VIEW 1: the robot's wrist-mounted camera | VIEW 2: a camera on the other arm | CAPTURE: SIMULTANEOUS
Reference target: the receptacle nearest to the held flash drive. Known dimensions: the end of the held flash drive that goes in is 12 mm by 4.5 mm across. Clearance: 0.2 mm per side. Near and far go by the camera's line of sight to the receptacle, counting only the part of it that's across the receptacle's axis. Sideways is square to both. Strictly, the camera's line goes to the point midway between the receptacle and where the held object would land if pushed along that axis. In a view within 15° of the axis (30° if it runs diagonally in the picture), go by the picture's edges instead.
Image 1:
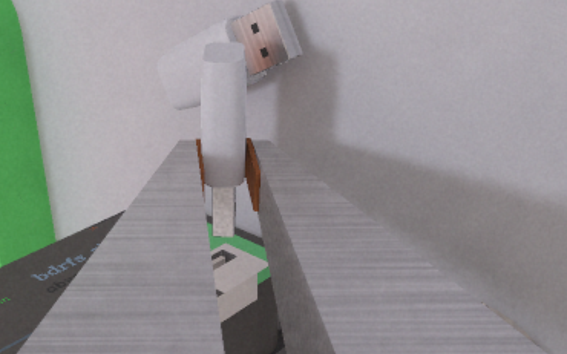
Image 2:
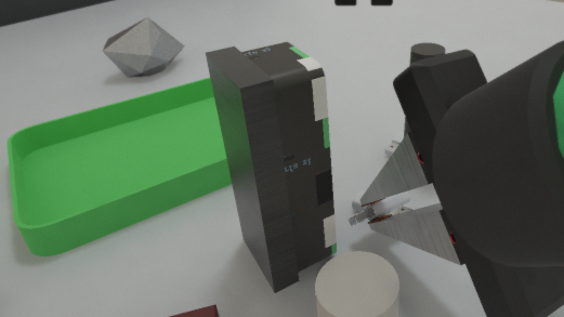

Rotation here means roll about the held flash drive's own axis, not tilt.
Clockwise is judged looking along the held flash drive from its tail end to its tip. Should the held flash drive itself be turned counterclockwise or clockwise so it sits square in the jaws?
counterclockwise
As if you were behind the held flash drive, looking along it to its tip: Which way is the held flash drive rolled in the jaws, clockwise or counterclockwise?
clockwise
